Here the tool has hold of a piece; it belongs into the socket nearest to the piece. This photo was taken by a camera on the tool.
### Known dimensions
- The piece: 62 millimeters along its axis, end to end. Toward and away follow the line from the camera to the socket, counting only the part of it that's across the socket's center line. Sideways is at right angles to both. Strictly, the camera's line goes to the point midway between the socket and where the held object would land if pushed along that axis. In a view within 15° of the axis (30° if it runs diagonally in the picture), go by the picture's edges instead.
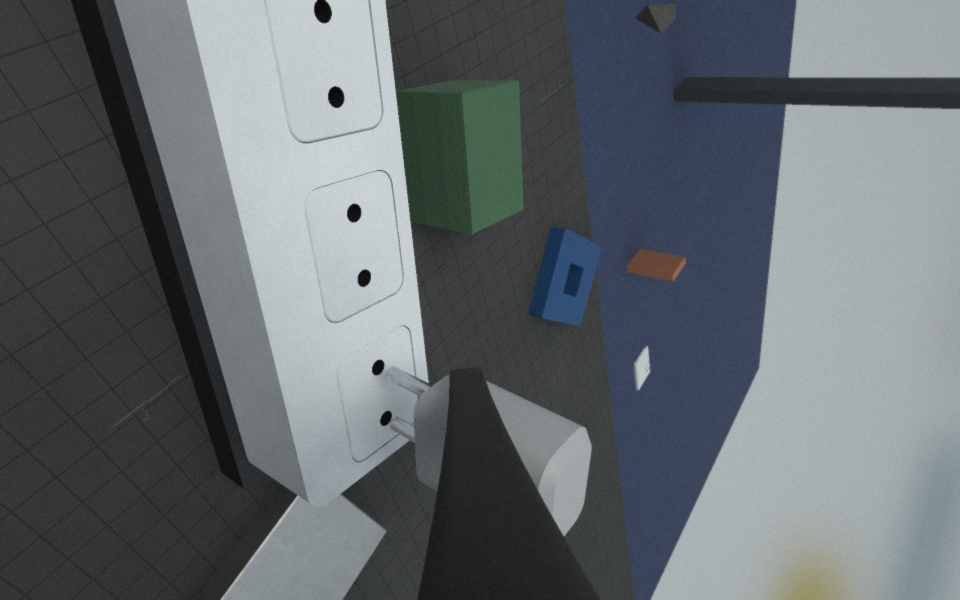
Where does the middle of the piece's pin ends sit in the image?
(392, 398)
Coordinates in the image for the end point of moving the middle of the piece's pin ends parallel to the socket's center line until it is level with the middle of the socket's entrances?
(378, 391)
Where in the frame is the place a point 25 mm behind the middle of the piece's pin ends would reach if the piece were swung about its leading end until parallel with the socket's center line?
(455, 426)
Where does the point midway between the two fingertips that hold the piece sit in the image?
(470, 432)
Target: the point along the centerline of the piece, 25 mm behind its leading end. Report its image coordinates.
(455, 433)
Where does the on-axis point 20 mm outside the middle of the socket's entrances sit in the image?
(429, 415)
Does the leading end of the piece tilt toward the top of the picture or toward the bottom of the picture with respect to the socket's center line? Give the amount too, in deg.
3° up
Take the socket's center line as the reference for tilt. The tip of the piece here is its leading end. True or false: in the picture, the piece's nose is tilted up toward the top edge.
True
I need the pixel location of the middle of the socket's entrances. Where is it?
(382, 393)
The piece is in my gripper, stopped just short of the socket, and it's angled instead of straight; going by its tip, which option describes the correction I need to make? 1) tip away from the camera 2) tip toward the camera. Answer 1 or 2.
1
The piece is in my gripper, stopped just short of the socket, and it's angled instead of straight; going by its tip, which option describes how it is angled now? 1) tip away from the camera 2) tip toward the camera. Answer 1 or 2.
2
